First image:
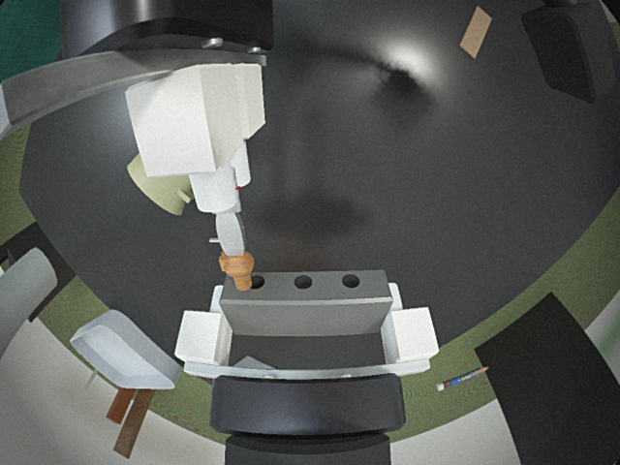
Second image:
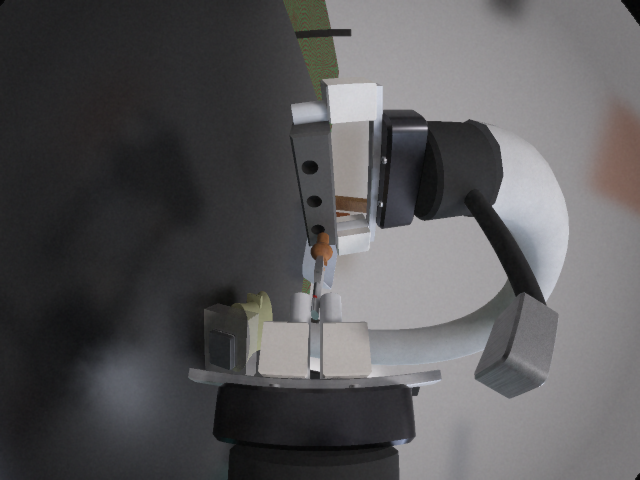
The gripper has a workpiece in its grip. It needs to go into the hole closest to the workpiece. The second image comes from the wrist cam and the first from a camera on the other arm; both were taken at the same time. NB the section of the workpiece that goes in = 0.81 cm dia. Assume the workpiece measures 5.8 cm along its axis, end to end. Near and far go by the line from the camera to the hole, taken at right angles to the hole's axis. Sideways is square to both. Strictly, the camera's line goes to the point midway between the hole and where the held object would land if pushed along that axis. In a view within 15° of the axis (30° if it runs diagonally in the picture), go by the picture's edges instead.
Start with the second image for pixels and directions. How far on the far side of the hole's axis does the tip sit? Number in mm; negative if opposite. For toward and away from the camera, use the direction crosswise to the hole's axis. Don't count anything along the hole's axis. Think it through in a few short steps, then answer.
The second image: tip at (323, 236), hole at (317, 229)
The first image: tip at (244, 285), hole at (255, 282)
Let g be the gap along the axis, d the offset away from the second image's camera, and s the offset to the right in the second image
s ≈ 3.5 mm
In the second image it looks 4.6 mm out along the axis: 0.69 g + 0.72 d - 0.01 s = 4.6
In the first image it looks -6.0 mm across the axis (right is positive): -0.92 d - 0.39 s = -6.0
Solving: g = 1.5 mm, d = 5.0 mm
Answer: 5.0

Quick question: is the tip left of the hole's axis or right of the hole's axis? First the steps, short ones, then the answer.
Tip at (323, 236), hole at (317, 229)
Gap along the axis ≈ 1.5 mm
Pushed straight in, it lands at (323, 235)
Its miss has a component of 5.3 px right
Scale that way ≈ 1.48 px/mm
Offset = 5.3 / 1.48 = 3.6 mm
Answer: right

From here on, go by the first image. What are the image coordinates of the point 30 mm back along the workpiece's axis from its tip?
(231, 234)

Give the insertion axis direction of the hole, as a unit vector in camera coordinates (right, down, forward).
[0.02, 0.76, 0.65]

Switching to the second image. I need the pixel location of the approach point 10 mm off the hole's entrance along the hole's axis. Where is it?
(317, 240)

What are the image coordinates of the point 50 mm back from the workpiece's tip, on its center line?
(316, 301)

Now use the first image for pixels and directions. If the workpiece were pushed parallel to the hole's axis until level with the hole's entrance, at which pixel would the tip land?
(244, 286)
